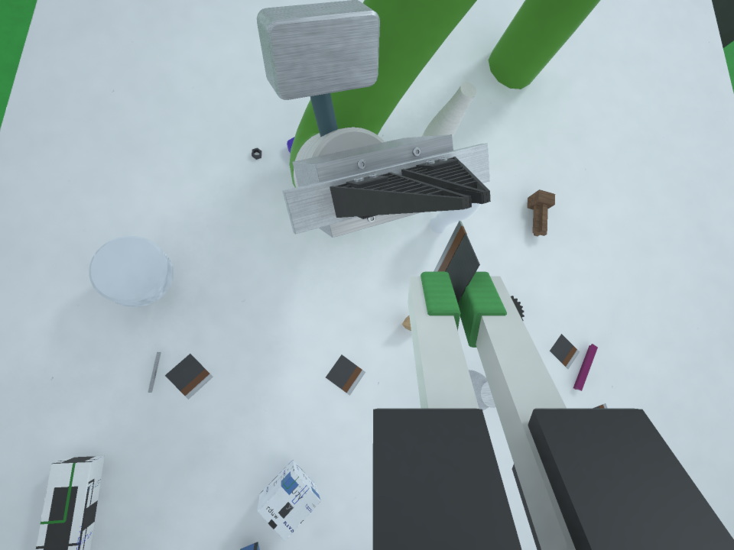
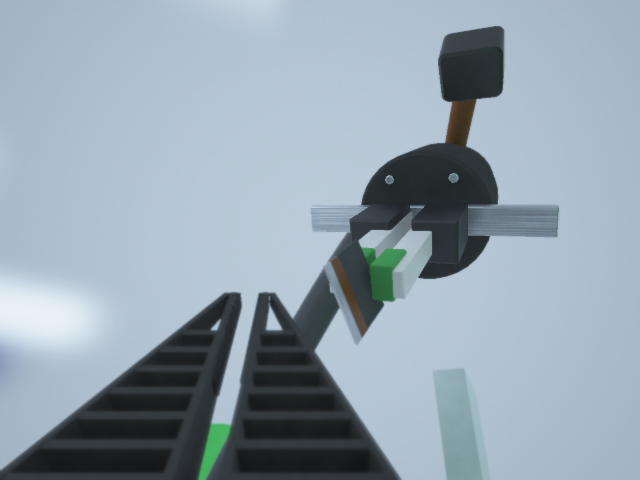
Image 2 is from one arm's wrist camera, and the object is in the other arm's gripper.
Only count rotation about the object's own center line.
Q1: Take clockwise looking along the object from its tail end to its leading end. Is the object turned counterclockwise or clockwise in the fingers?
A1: Clockwise

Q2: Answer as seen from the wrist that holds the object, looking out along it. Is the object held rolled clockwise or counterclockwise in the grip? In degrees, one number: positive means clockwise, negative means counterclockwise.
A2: +19
